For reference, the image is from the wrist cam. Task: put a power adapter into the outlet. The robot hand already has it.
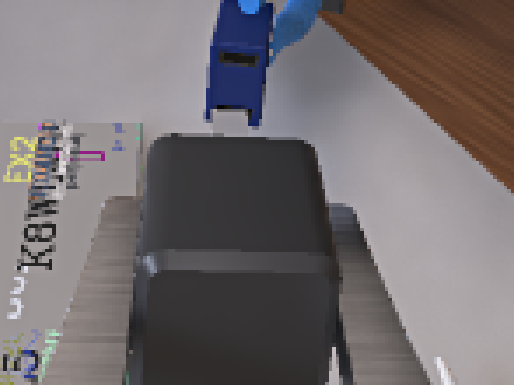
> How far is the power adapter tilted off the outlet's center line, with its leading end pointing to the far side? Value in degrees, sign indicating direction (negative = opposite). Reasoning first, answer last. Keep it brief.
Leading end at (226, 143)
30 mm back along its center line: (231, 248)
If it were straight, that would be at (203, 265)
The difference has a component of 19.4 px to the near side
At about 5.0 px/mm, that's 19.4 / 5.0 = 3.9 mm
Its tail end leans asin(3.9 / 30) = 7° that way, so its leading end points to the far side
=> 7

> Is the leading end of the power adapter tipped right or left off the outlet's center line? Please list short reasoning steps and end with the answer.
Leading end at (226, 143)
30 mm back along its center line: (231, 248)
If it were straight, that would be at (203, 265)
The difference has a component of 23.9 px right
At about 6.52 px/mm, that's 23.9 / 6.52 = 3.7 mm
Its tail end leans asin(3.7 / 30) = 7° that way, so its leading end points left
=> left

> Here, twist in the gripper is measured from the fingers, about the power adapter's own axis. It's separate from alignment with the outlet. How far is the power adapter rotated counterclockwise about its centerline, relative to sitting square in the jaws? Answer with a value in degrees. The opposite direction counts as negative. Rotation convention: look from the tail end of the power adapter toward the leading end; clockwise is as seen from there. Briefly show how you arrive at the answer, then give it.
Across its leading end, its midline runs from (209, 142) to (243, 144)
Square in the fingers, that would run from (209, 142) to (243, 144)
So it's rolled about 0°
=> 0
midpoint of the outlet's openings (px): (235, 86)
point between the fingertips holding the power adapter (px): (229, 209)
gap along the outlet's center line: 18.1 mm
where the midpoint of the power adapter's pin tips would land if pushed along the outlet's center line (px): (236, 86)
